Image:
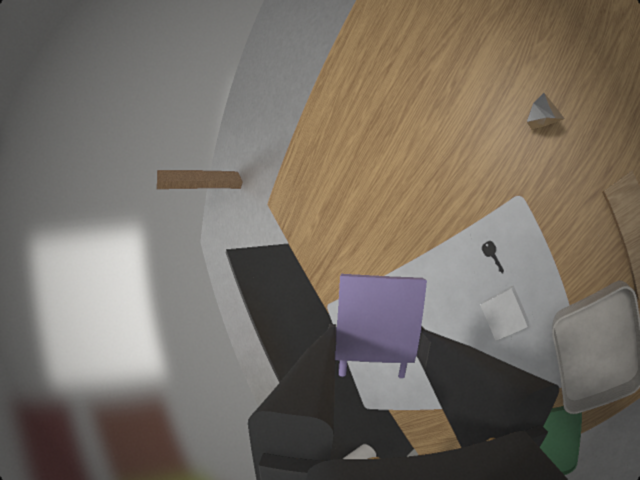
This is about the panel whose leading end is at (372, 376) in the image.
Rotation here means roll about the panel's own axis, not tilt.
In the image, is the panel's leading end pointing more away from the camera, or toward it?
Away
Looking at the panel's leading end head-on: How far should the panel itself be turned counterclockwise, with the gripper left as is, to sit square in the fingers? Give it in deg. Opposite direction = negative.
-4
